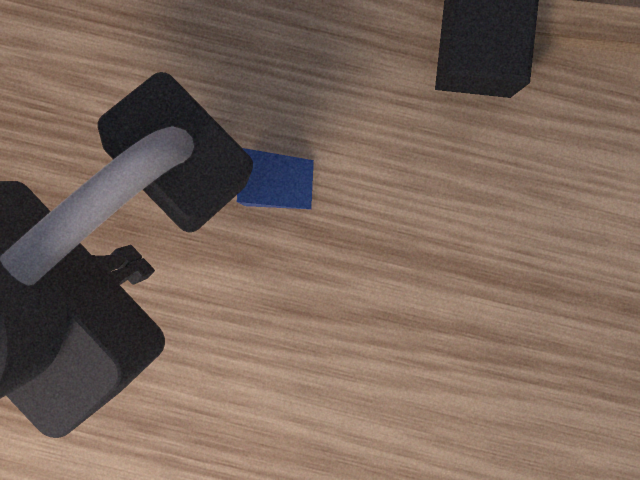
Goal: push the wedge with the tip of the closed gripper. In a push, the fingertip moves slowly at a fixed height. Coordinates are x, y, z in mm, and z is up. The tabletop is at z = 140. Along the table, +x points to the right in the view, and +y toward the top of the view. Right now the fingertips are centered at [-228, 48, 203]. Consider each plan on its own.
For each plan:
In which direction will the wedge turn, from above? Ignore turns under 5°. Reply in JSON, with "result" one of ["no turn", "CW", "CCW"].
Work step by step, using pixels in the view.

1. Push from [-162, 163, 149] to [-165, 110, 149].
Center of mass: [267, 180]
Path: [263, 80] to [259, 163]
Looking along the push, its line passes 7 mm right of the center of mass.
Pushing on the right turns it counterclockwise.
Answer: {"result": "CCW"}

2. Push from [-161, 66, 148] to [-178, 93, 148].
Center of mass: [267, 180]
Path: [264, 232] to [238, 190]
Looking along the push, its line passes 20 mm left of the center of mass.
Pushing on the left turns it clockwise.
Answer: {"result": "CW"}

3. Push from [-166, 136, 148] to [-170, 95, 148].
Center of mass: [267, 180]
Path: [258, 124] to [251, 186]
Looking along the push, its line passes 11 mm right of the center of mass.
Pushing on the right turns it counterclockwise.
Answer: {"result": "CCW"}

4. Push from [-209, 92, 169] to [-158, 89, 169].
Center of mass: [267, 180]
Path: [184, 189] to [267, 193]
Looking along the push, its line passes 9 mm right of the center of mass.
Pushing on the right turns it counterclockwise.
Answer: {"result": "CCW"}

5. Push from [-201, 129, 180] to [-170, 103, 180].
Center of mass: [267, 180]
Path: [194, 126] to [246, 169]
Looking along the push, its line passes 4 mm right of the center of mass.
That leaves almost no lever to turn it.
Answer: {"result": "no turn"}
